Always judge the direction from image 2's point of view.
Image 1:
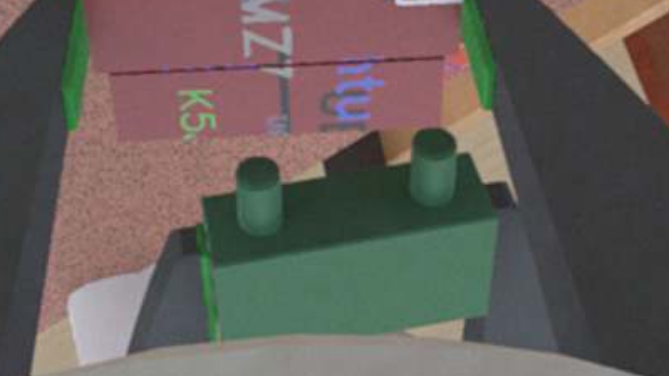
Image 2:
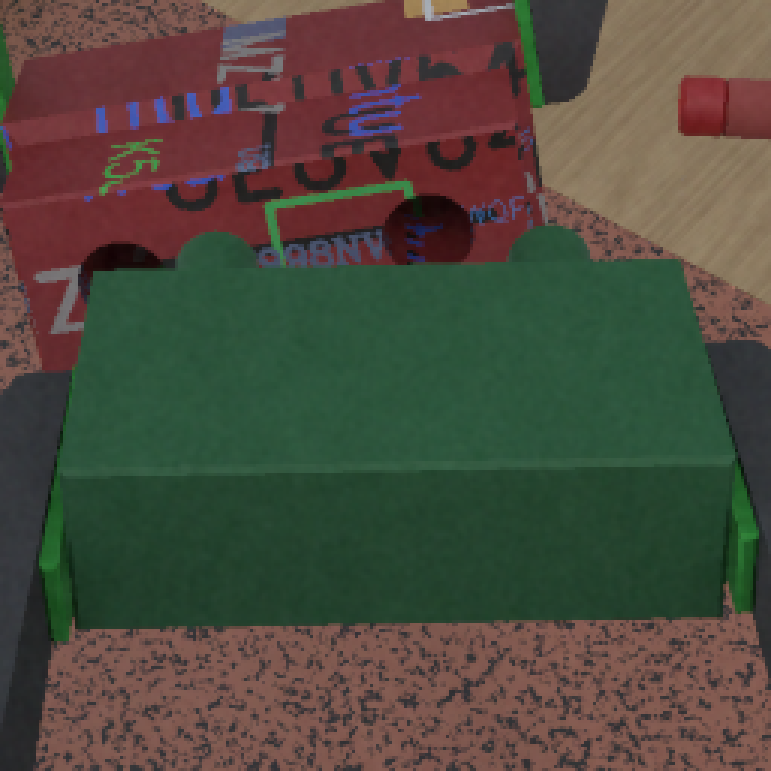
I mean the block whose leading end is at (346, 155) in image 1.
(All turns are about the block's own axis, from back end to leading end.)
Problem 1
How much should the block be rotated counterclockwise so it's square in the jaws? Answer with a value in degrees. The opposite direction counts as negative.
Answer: 2

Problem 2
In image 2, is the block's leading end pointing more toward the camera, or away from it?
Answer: Away

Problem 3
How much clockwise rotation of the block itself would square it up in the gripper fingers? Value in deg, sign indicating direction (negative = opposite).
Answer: -2
